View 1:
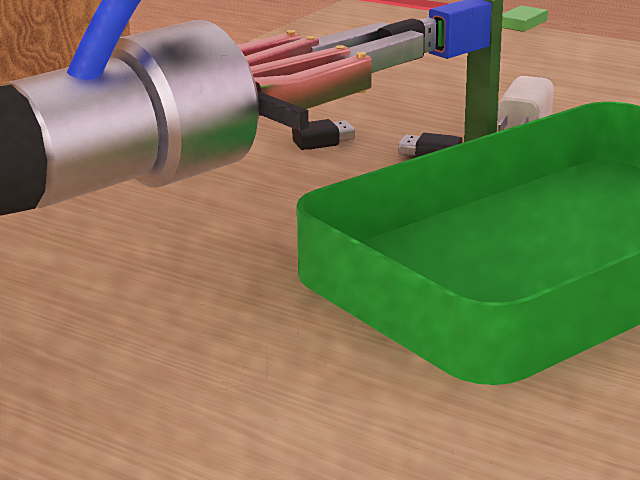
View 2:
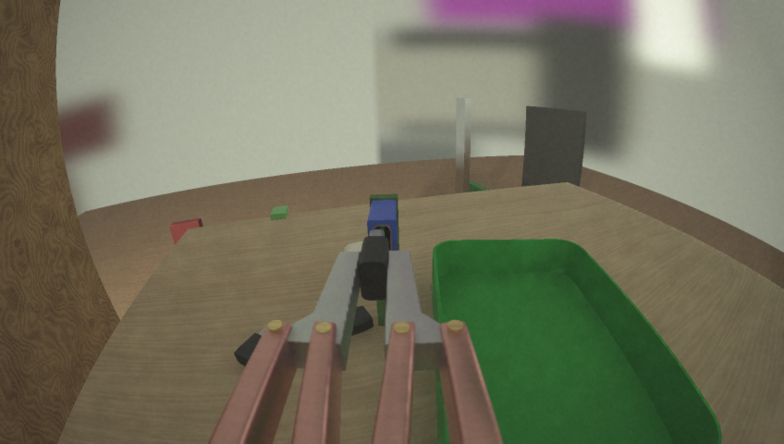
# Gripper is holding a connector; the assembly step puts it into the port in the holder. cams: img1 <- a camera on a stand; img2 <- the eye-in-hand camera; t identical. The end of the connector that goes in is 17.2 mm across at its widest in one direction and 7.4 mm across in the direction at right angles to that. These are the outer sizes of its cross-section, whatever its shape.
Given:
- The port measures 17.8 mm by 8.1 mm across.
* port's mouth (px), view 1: (438, 33)
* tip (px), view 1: (431, 33)
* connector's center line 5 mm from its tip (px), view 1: (424, 35)
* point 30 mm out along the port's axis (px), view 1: (398, 45)
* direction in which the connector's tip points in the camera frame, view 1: [0.75, -0.30, 0.59]
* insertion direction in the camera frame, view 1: [0.75, -0.30, 0.59]
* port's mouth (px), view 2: (382, 241)
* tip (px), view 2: (377, 244)
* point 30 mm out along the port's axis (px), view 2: (379, 272)
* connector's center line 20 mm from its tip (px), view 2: (375, 264)
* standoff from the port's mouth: 3.3 mm
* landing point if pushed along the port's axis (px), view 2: (378, 241)
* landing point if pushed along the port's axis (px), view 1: (435, 32)
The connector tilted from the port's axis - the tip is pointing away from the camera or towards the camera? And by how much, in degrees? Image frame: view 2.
0°
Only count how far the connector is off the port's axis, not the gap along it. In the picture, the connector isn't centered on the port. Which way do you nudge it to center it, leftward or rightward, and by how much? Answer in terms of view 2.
Rightward, 2.3 mm
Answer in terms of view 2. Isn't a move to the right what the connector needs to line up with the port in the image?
Yes
